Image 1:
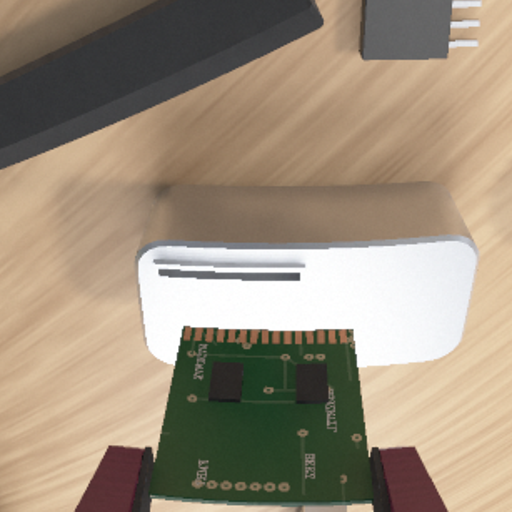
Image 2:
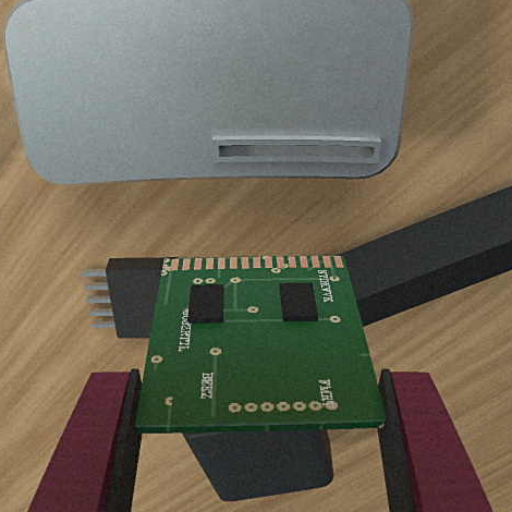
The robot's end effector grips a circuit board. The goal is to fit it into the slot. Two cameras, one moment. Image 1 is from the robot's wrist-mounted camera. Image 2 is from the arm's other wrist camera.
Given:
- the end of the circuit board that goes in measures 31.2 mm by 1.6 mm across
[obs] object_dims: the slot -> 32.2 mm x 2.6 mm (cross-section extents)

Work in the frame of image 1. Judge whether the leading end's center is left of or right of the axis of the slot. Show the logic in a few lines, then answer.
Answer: Leading end at [267, 331], slot at [228, 276]
Gap along the axis ≈ 27.9 mm
Pushed straight in, it lands at [269, 248]
Its miss has a component of 38.5 px right
Scale that way ≈ 4.49 px/mm
Offset = 38.5 / 4.49 = 8.6 mm
Answer: right
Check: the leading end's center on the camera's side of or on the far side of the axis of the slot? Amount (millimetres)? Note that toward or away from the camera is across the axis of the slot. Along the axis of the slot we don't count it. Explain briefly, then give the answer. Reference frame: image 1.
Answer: Image 1: leading end at [267, 331], slot at [228, 276]
Image 2: leading end at [254, 259], slot at [297, 150]
Let g be the gap along the axis, d the offset away from image 1's camera, and s the offset to the right in image 1
s ≈ 8.6 mm
In image 1 it looks 10.4 mm out along the axis: 0.63 g + 0.77 d - 0.03 s = 10.4
In image 2 it looks 17.4 mm out along the axis: 0.41 g - 0.89 d - 0.22 s = 17.4
Solving: g = 27.8 mm, d = -8.9 mm
Answer: 8.9 mm to the camera's side
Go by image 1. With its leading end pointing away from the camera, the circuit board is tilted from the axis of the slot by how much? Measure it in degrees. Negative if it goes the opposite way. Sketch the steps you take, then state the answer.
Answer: Leading end at [267, 331]
30 mm back along its center line: [262, 459]
If it were straight, that would be at [265, 455]
The difference has a component of 4.1 px away from the camera
At about 3.34 px/mm, that's 4.1 / 3.34 = 1.2 mm
Its back end leans asin(1.2 / 30) = 2° that way, so its leading end points towards the camera
Answer: -2
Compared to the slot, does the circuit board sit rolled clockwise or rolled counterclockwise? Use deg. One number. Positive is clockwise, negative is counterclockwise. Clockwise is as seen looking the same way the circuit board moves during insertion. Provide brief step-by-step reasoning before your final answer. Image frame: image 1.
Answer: Across its leading end, its midline runs from [183, 327] to [352, 330]
Matched to the slot, that would run from [183, 327] to [352, 330]
So it's rolled about 0°
Answer: 0
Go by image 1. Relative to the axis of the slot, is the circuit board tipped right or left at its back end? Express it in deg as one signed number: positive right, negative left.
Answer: -1
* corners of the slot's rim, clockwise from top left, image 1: [158, 268], [300, 272], [299, 280], [158, 276]
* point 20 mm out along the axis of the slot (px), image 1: [222, 333]
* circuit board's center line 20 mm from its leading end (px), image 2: [257, 332]
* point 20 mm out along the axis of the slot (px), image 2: [304, 195]
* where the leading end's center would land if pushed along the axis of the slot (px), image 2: [253, 186]
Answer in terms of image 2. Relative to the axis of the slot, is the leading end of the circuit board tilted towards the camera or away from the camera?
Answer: away
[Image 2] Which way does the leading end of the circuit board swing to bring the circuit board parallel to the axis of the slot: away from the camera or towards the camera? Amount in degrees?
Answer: 2° towards
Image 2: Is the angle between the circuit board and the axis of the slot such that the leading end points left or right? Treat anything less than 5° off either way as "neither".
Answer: neither
